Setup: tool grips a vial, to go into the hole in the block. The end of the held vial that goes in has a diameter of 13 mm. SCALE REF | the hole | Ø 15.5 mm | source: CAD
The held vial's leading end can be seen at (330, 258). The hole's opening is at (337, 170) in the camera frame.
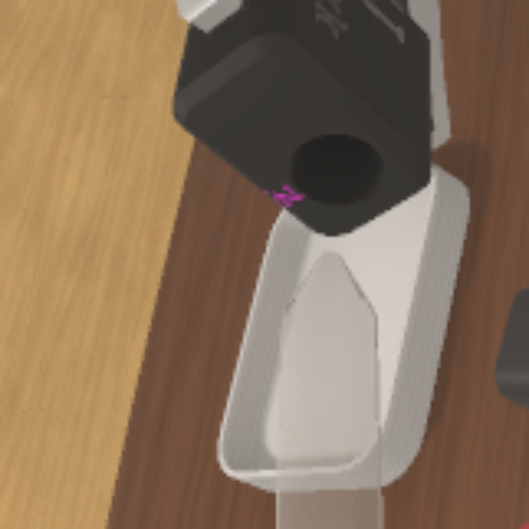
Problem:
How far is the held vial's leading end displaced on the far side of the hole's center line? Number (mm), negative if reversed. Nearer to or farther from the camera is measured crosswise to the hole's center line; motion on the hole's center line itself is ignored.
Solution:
-8

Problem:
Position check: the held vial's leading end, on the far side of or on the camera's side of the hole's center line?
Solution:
Camera's side

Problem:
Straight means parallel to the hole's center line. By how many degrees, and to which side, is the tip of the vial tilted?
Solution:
2° to the left

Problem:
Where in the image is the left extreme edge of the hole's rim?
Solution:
(289, 167)

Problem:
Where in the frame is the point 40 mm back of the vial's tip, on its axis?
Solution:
(329, 498)

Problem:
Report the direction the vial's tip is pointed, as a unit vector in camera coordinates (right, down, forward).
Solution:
[-0.02, -0.84, 0.54]

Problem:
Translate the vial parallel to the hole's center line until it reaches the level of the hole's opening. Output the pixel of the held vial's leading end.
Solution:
(338, 132)

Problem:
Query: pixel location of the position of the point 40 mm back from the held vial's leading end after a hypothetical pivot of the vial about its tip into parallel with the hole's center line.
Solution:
(315, 494)
